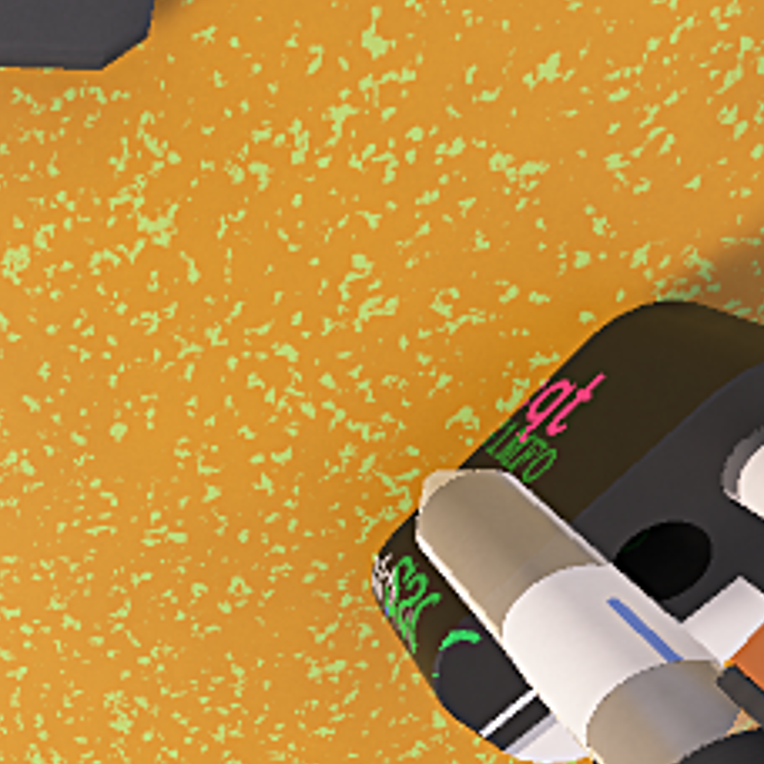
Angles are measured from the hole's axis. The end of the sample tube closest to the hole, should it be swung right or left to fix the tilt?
It should be swung right.

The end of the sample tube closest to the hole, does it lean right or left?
It leans left.

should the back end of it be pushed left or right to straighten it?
left

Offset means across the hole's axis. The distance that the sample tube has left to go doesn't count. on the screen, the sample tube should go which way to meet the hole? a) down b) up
a

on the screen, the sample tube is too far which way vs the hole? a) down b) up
b

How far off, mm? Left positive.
41.7 mm

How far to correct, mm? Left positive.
-41.7 mm

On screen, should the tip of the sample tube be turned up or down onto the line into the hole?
down
